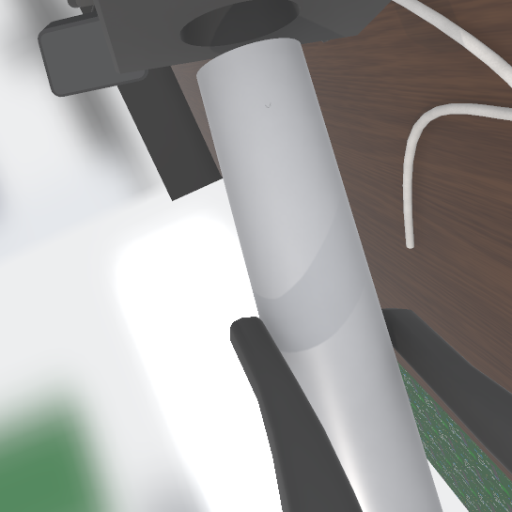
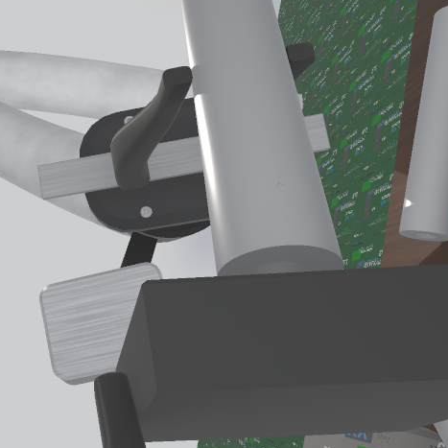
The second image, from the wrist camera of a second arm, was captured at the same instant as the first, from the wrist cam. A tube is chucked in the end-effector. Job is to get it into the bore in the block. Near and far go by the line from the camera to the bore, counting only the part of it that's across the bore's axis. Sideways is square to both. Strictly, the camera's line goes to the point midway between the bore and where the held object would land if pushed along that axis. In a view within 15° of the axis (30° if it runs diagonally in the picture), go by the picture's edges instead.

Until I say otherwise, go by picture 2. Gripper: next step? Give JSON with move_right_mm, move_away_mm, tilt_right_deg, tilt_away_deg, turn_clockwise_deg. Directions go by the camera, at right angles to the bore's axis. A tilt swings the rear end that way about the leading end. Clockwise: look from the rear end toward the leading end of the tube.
{"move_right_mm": -1.7, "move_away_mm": 1.4, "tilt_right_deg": -4, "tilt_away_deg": -5, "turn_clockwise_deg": 0}
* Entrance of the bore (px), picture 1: [238, 25]
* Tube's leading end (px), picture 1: [247, 62]
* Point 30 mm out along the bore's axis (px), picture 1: [261, 172]
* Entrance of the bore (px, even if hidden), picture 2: [279, 317]
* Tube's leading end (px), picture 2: [278, 273]
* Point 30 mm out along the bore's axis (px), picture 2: [241, 174]
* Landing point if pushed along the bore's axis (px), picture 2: [289, 313]
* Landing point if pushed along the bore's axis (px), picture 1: [241, 27]
